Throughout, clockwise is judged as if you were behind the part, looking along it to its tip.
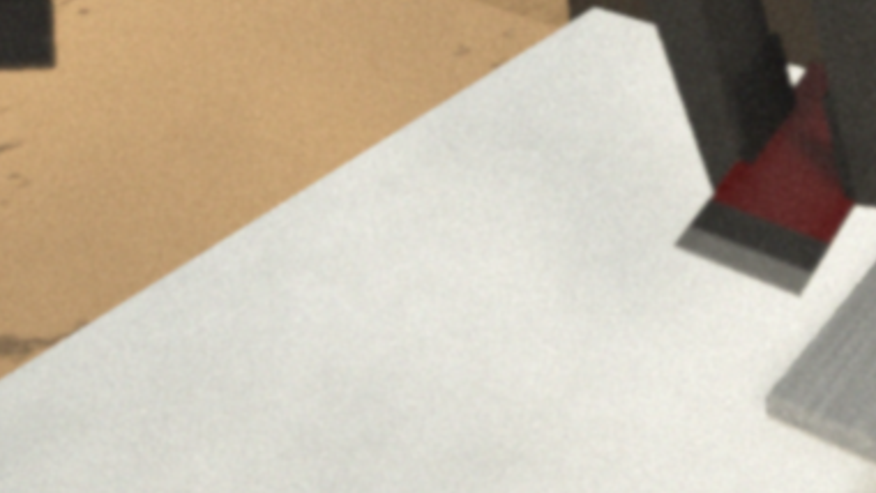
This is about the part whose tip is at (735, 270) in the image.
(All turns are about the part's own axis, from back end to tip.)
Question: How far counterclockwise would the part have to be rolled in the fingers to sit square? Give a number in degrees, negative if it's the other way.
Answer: -18.3
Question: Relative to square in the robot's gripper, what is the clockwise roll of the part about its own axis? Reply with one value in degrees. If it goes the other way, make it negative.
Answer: -18.3
